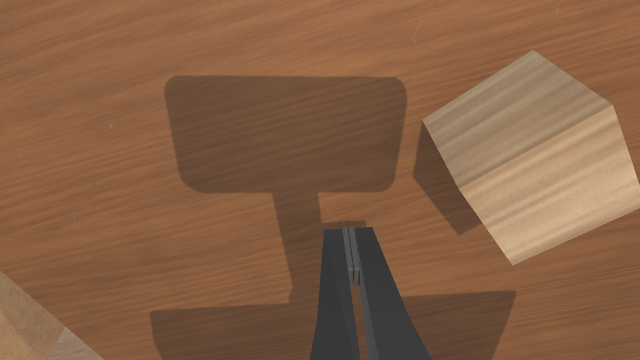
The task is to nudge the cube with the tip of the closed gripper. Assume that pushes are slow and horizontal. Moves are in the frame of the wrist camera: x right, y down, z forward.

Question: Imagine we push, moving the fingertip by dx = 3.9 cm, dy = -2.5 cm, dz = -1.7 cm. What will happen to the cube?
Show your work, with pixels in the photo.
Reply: The push goes from (347, 235) to (475, 162).
In the photo, it goes mostly right.
The center of mass is at (522, 158). Projected to the push's height, it's at (511, 144).
The push's line passes through the center of mass.
Pushing right, through the center of mass, slides it with almost no turn.
Answer: It slides along with almost no turn.
